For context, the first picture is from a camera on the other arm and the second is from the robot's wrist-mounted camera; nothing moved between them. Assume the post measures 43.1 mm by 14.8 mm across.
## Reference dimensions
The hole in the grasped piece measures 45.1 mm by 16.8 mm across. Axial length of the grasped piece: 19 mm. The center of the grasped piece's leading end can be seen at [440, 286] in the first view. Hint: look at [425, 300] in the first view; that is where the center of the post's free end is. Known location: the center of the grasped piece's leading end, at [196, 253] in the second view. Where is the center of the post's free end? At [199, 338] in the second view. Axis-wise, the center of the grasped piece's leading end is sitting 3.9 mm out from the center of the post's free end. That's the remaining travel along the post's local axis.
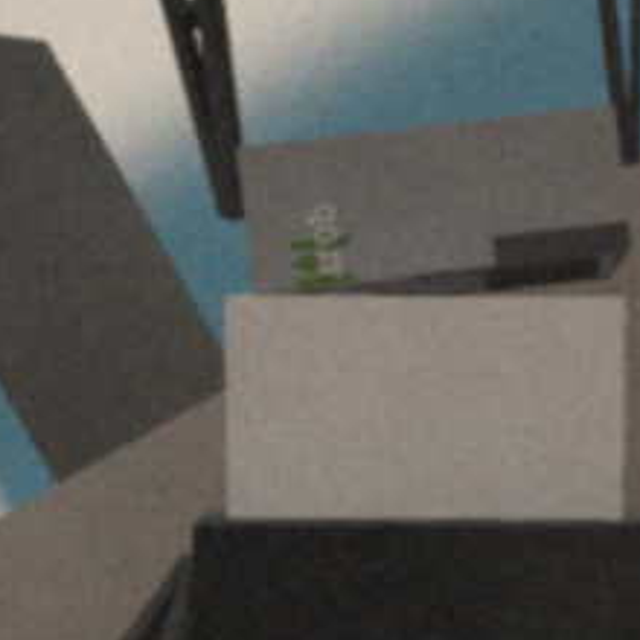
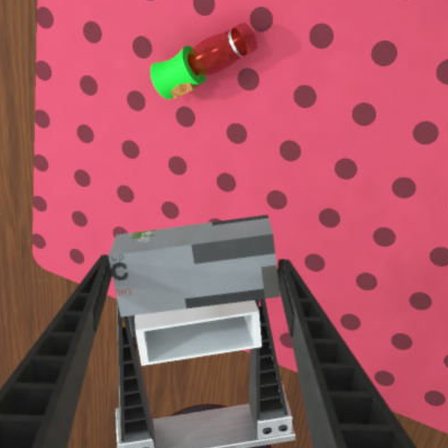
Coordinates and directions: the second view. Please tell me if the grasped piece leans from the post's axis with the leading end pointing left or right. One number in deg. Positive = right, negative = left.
+6

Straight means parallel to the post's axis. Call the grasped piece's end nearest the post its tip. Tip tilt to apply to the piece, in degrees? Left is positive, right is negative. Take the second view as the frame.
+6°

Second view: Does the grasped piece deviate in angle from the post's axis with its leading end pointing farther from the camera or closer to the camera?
farther

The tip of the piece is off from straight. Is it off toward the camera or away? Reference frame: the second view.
away

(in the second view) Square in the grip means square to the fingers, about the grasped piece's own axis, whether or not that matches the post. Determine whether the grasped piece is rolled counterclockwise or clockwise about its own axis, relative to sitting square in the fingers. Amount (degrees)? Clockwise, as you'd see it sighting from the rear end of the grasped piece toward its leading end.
10° counterclockwise

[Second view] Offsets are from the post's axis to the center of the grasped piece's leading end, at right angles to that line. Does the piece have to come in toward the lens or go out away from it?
out

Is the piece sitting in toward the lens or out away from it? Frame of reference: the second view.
in

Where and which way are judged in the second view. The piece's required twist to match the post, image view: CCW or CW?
CW

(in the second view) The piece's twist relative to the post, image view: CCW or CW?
CCW
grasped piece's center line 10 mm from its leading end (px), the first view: [432, 212]
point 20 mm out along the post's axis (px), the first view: [425, 119]
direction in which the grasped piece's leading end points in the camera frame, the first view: [0.12, 0.99, -0.03]
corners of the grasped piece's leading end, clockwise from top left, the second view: [116, 234], [267, 214], [274, 272], [127, 291]
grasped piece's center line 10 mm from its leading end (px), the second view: [195, 265]
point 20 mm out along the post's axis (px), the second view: [207, 372]
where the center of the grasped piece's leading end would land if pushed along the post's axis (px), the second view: [194, 248]
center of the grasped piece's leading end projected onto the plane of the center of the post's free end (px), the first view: [440, 316]
